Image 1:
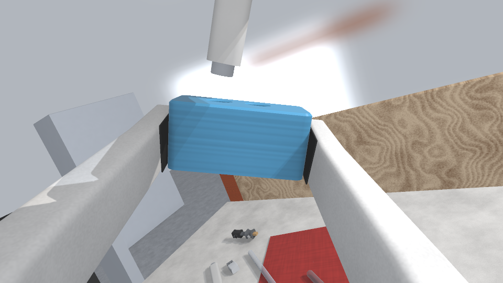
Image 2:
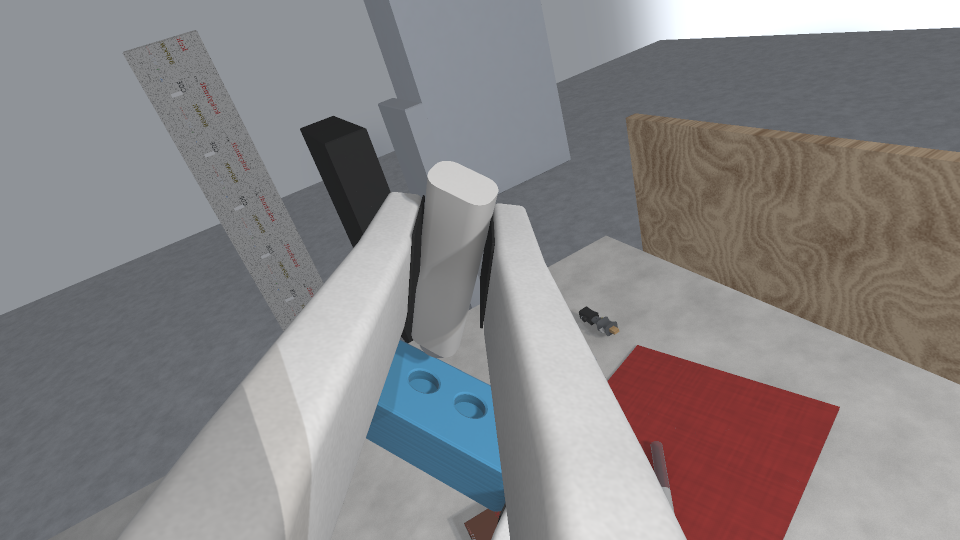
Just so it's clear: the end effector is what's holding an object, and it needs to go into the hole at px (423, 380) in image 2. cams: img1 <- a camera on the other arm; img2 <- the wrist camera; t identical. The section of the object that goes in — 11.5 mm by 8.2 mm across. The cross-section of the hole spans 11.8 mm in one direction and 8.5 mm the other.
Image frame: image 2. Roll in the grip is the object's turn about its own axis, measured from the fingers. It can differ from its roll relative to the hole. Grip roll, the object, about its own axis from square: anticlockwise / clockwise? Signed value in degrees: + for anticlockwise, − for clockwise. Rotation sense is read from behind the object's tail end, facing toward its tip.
-25

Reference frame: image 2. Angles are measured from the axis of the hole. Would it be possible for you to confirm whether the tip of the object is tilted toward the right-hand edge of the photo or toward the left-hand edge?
It is tilted toward the left-hand edge.

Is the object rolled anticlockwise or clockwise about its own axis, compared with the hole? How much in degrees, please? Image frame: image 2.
0°

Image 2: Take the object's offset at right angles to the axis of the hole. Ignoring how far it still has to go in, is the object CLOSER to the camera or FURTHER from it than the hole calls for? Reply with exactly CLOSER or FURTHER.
FURTHER

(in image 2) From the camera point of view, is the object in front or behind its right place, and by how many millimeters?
Behind, 6.1 mm

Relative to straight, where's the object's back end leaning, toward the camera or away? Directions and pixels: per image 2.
It's leaning toward the camera.

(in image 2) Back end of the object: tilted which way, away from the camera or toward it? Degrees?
Toward the camera, 7°
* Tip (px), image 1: x=221, y=74
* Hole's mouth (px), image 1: x=219, y=100
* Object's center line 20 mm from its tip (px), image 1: x=228, y=33
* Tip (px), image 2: x=434, y=347
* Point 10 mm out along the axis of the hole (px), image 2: x=424, y=364
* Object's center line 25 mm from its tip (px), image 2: x=441, y=308
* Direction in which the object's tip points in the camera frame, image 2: [-0.15, 0.61, 0.78]
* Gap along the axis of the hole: 12.4 mm
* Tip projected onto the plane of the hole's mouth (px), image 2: x=432, y=367
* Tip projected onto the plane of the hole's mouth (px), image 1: x=220, y=99
